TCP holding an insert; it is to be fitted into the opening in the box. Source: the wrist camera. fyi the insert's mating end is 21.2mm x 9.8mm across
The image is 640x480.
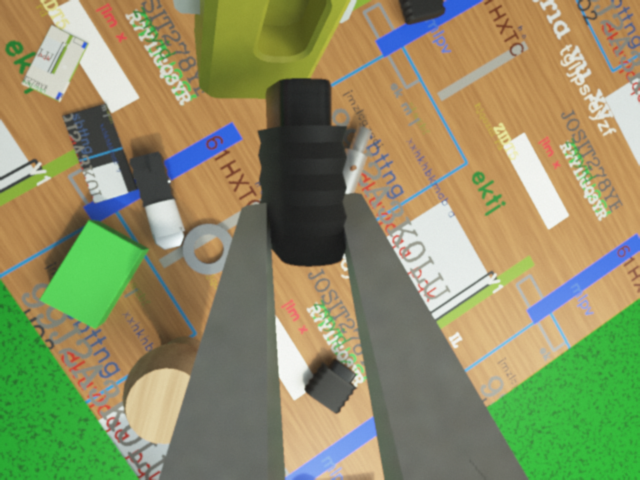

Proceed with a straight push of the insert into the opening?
No. Tilt the insert's rear end 6° right and 20° closer to the camera, pivoting on its tip. Then push it straight in.
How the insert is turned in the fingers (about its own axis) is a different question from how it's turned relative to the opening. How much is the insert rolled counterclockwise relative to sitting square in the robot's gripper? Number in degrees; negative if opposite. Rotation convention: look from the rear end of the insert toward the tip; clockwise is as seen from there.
-13
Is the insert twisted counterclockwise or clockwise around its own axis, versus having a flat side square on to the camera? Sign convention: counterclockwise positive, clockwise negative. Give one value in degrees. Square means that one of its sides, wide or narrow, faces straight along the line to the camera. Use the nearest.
-13
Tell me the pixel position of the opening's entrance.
(290, 30)
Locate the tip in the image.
(296, 85)
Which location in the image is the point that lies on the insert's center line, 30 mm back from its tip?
(299, 236)
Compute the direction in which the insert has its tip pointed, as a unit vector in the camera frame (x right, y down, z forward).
[-0.01, -0.98, -0.20]
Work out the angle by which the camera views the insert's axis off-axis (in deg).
83°
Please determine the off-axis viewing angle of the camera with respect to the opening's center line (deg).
58°
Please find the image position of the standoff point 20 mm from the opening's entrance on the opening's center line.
(301, 127)
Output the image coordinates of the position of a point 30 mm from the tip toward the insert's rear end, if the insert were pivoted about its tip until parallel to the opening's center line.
(314, 237)
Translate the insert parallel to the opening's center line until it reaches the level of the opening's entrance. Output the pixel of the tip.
(289, 31)
